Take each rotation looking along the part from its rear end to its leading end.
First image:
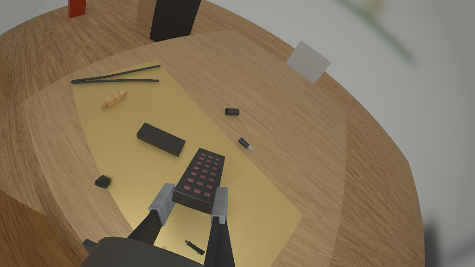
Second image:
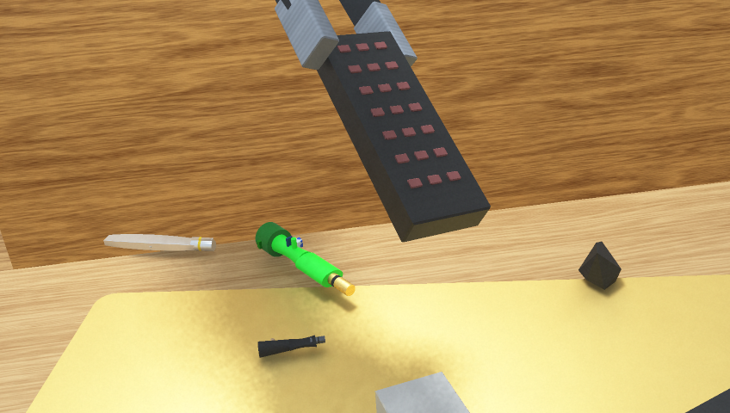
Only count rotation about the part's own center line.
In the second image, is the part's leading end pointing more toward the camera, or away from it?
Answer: toward
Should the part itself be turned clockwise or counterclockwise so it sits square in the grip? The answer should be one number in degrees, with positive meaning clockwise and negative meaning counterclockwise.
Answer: -19
